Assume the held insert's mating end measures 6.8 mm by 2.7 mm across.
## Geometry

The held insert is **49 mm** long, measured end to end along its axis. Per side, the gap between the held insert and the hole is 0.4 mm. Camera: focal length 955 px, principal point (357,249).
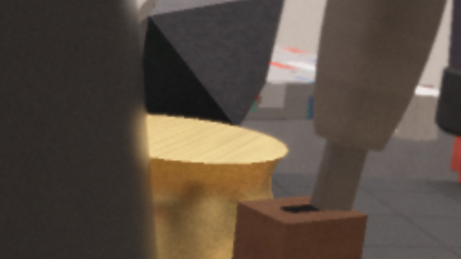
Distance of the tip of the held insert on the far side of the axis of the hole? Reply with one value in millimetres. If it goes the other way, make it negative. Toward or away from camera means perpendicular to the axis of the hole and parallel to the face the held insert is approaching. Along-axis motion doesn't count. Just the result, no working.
-4.0
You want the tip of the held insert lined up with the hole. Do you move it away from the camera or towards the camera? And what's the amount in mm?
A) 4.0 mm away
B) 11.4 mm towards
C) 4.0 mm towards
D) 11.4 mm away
A
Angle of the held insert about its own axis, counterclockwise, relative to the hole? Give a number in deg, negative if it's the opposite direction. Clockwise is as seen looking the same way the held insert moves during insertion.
0.4
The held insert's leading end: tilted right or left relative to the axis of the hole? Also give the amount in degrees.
7.3° left
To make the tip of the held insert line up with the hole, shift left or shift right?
Left
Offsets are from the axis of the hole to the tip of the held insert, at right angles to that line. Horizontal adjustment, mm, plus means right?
-3.7 mm
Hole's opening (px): (303,208)
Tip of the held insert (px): (330,207)
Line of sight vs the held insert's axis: 78.6°
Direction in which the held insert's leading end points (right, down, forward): [-0.26, 0.94, 0.23]
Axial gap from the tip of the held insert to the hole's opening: 1.7 mm
